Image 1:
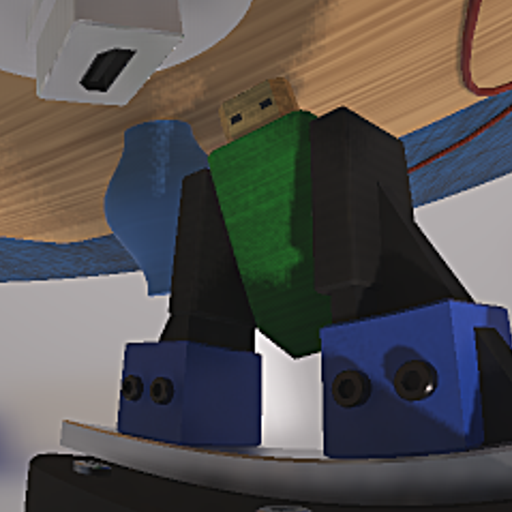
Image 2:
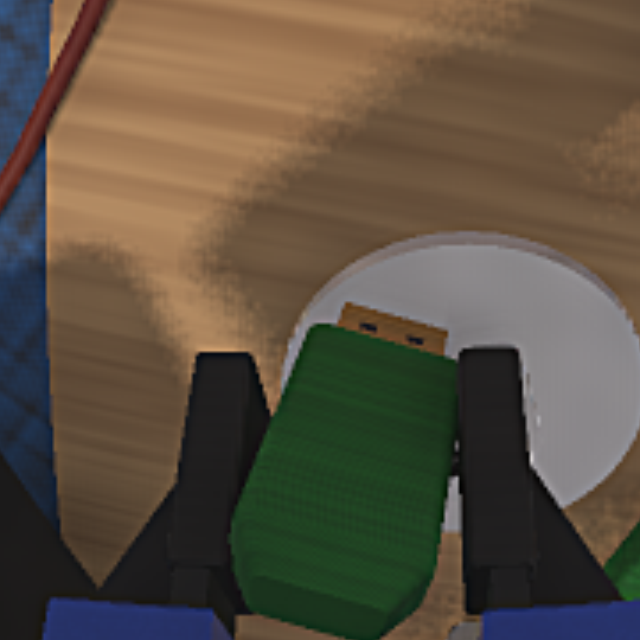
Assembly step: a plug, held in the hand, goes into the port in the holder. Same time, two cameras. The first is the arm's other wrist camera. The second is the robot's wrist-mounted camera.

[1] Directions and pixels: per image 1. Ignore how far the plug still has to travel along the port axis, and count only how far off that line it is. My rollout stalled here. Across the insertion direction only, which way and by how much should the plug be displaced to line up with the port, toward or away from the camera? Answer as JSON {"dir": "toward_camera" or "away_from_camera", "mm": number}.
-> {"dir": "toward_camera", "mm": 13.8}
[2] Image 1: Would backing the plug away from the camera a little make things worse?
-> Yes
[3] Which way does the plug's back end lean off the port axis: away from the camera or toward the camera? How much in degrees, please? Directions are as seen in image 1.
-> Toward, 6°
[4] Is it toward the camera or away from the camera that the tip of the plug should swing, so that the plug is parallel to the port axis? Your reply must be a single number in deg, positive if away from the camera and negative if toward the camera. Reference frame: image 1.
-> -6
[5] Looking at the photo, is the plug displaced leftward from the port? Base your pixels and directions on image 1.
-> No
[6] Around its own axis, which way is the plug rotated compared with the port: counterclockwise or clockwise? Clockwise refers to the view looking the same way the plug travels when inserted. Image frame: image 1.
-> Clockwise
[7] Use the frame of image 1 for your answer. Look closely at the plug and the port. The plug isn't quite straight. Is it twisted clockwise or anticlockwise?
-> clockwise
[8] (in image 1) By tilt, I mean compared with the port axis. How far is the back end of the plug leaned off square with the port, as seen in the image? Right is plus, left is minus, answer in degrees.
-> 3°
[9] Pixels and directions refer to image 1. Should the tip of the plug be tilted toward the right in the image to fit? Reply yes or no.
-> yes
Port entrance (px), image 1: (104, 71)
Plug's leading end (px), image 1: (250, 94)
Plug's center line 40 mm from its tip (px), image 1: (324, 309)
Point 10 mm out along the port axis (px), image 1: (110, 130)
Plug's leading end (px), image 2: (393, 328)
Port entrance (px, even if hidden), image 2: (439, 466)
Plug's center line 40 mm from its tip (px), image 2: (329, 561)
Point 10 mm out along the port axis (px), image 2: (438, 513)
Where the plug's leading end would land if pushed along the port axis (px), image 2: (394, 319)
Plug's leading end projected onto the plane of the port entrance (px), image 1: (248, 84)
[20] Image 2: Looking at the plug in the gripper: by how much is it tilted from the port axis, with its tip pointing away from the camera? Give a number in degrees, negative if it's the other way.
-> -2
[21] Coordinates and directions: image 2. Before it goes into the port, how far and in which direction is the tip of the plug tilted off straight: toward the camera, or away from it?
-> 2° toward the camera
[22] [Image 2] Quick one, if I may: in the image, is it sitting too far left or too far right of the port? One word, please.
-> left
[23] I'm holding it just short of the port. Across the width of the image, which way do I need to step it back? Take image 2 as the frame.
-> To the right.
